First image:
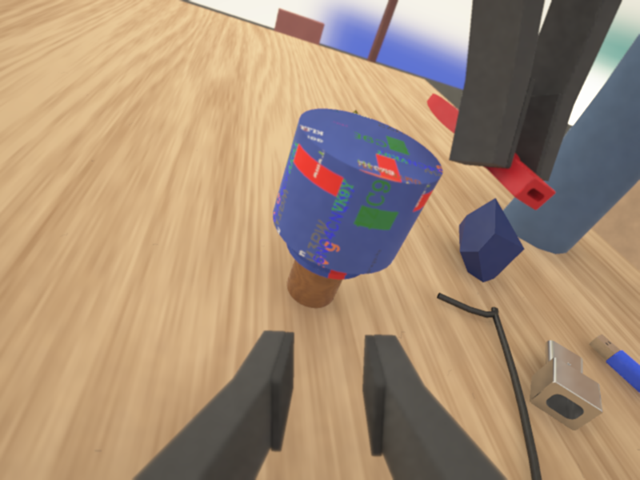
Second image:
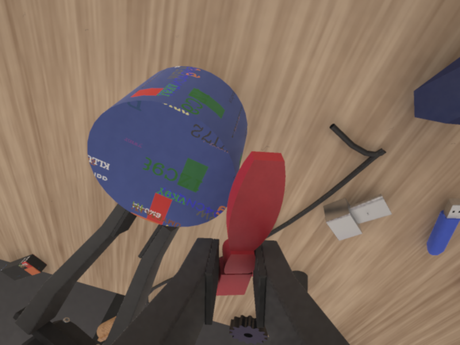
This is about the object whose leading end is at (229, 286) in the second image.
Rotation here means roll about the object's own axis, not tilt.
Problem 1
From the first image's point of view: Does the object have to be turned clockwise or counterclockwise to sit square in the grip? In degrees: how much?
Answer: Counterclockwise, 9°

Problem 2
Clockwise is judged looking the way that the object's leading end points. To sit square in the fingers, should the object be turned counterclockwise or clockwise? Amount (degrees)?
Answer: Clockwise, 9°

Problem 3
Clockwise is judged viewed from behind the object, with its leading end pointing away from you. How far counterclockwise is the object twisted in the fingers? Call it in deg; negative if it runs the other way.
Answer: 9

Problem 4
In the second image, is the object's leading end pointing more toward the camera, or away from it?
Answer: Away

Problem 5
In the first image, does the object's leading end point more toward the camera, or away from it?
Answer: Toward

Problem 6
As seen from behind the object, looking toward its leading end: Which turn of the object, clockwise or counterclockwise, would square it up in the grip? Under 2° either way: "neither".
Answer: Clockwise
